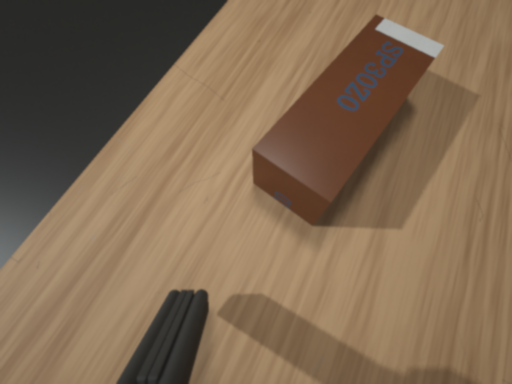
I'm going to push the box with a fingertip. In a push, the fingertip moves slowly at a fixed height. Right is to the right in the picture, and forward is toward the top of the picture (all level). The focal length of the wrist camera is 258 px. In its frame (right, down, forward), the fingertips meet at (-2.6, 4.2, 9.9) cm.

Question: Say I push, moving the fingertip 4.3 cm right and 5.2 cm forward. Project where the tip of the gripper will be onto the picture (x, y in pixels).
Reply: (293, 179)

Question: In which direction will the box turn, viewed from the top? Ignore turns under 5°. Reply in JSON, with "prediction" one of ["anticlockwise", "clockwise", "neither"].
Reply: {"prediction": "neither"}
